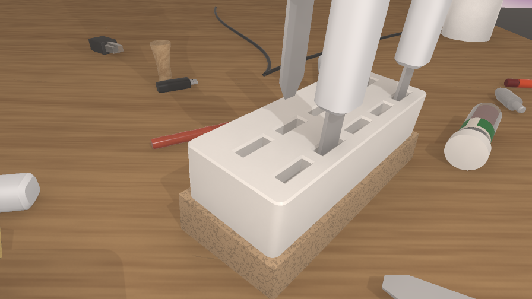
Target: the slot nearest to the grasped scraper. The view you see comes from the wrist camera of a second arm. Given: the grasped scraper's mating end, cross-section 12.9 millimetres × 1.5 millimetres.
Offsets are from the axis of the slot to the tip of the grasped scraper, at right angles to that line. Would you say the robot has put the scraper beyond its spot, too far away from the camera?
Yes
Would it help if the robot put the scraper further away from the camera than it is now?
No
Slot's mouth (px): [290, 124]
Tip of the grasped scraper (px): [289, 97]
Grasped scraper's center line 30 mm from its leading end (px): [298, 23]
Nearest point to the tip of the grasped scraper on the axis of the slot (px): [293, 102]
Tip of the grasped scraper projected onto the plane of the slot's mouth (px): [286, 119]
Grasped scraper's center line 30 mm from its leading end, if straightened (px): [299, 23]
